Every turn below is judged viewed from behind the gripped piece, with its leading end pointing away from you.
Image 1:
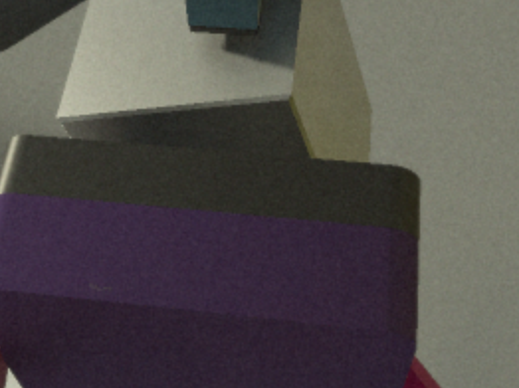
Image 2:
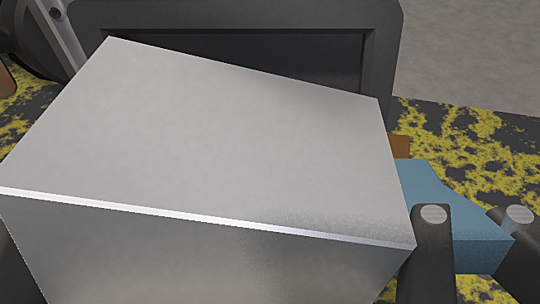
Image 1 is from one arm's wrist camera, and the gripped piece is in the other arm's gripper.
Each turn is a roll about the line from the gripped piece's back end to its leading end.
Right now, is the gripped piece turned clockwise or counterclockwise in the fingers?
clockwise

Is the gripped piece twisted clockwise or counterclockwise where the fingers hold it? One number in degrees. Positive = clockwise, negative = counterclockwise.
+15
